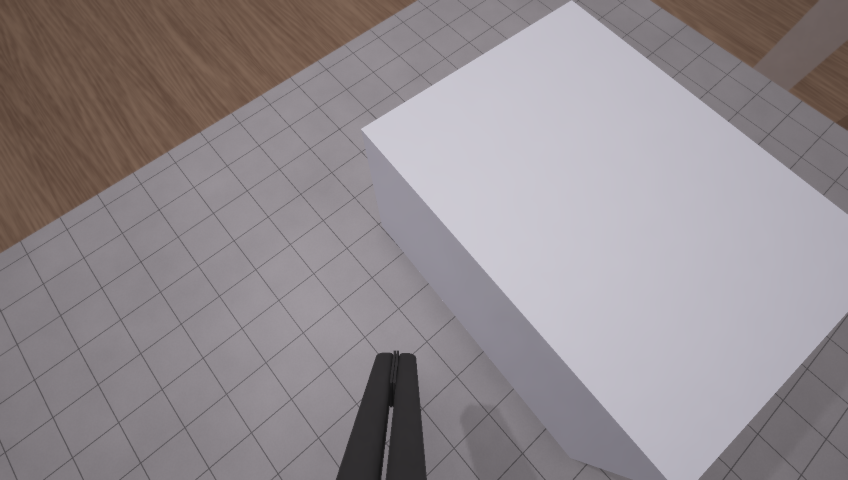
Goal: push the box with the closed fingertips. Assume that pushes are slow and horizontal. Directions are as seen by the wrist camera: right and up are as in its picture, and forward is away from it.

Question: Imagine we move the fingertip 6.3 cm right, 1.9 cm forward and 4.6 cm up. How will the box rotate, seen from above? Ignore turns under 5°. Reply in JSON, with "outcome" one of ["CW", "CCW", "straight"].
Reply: {"outcome": "straight"}

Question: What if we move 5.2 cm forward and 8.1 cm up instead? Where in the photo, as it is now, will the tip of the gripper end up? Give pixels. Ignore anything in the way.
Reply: (403, 174)

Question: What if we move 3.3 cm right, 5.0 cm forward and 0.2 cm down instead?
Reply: (468, 337)

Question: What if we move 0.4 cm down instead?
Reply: (396, 372)

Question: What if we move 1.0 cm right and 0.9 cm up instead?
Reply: (422, 339)
